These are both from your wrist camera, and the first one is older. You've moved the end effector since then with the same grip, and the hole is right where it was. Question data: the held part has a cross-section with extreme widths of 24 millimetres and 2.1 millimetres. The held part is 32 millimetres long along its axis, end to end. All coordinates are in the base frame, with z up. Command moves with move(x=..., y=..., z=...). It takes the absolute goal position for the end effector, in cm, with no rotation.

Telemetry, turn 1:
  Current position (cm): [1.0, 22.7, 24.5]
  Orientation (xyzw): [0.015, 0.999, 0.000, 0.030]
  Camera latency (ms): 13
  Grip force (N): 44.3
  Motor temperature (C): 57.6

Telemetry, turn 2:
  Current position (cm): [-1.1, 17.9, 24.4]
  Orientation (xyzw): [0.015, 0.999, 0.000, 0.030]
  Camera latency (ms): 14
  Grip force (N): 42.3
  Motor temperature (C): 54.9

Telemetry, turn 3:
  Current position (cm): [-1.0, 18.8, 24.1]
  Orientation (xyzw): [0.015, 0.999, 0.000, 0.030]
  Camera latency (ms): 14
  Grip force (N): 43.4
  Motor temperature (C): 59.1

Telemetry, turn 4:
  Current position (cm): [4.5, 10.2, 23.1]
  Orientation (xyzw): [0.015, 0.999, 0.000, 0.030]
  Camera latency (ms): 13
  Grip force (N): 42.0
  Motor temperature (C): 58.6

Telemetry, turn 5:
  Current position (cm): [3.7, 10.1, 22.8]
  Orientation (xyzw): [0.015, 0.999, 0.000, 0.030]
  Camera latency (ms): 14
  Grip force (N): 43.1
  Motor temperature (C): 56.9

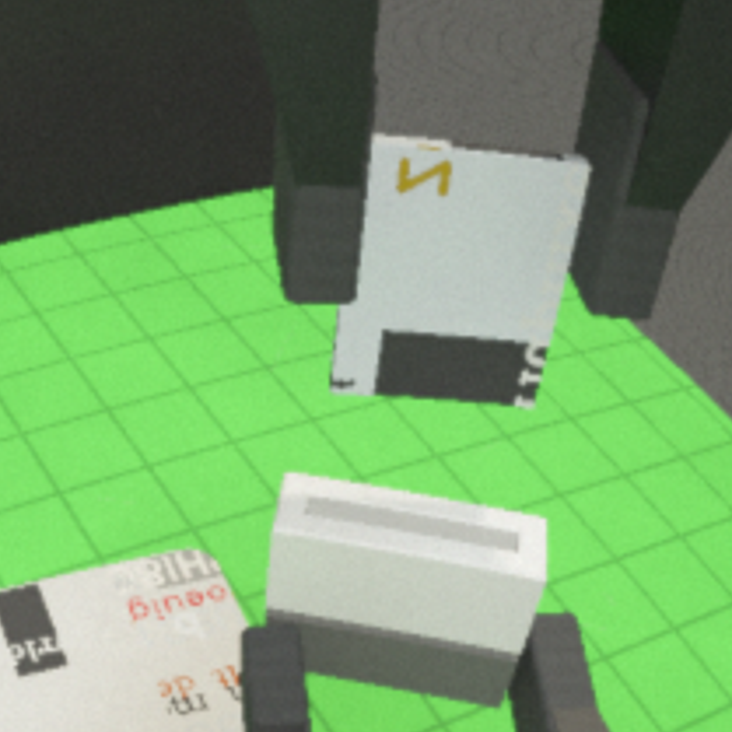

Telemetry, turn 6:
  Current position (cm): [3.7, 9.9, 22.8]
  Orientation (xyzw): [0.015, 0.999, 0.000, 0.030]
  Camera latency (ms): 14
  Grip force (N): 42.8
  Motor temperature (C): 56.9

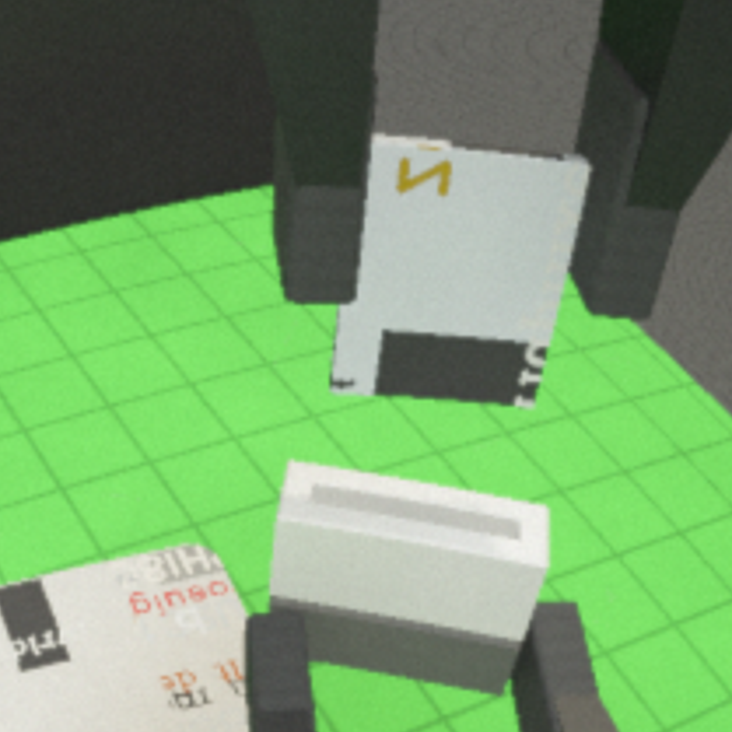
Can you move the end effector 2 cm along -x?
move(x=1.7, y=9.9, z=22.8)
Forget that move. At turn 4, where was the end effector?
[4.5, 10.2, 23.1]
